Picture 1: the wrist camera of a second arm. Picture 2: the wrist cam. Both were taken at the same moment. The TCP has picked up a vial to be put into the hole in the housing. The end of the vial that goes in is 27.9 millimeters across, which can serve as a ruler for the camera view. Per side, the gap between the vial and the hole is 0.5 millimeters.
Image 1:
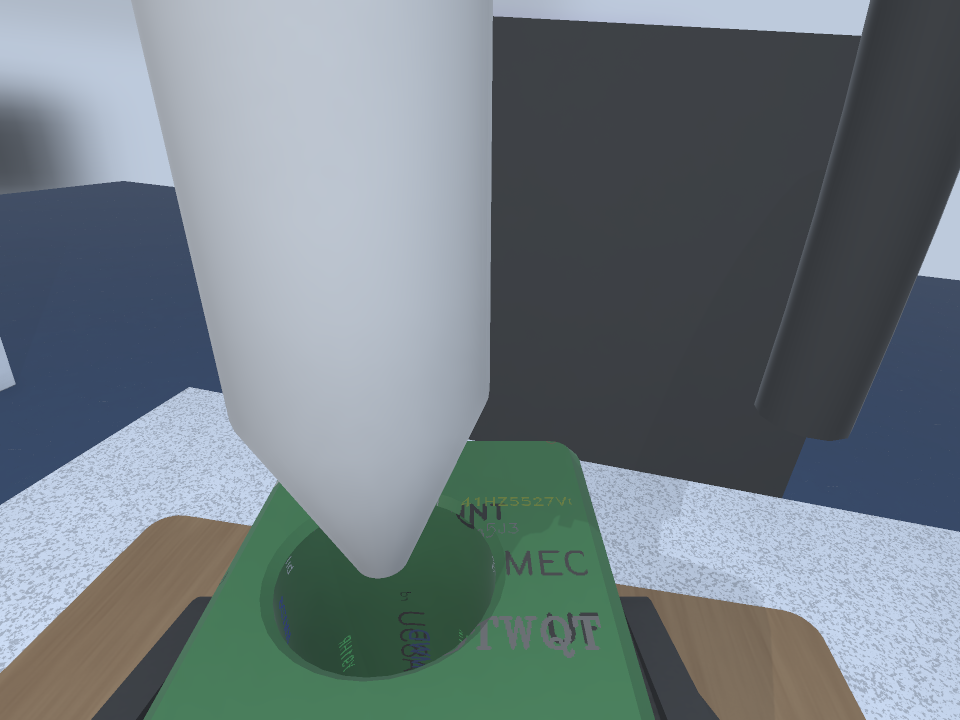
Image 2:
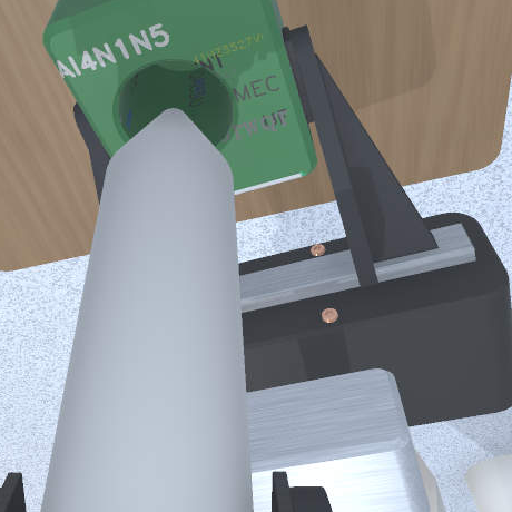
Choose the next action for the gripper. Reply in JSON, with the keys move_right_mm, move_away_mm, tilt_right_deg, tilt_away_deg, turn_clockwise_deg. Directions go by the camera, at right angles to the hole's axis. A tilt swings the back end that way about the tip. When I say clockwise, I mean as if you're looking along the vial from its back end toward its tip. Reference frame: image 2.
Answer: {"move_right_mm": 0.4, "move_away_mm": -0.2, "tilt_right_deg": 0, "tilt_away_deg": 0, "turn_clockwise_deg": 0}
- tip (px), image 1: [382, 557]
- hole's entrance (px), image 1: [386, 565]
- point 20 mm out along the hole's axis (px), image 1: [374, 437]
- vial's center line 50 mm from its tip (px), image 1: [339, 147]
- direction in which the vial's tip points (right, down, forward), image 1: [0.00, 0.91, 0.42]
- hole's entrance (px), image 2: [175, 116]
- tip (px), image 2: [173, 120]
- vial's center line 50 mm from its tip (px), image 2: [163, 271]
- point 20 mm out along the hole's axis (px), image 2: [172, 165]
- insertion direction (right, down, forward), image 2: [0.00, -0.68, 0.74]
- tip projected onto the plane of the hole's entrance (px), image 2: [173, 116]
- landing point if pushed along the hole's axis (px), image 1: [383, 565]
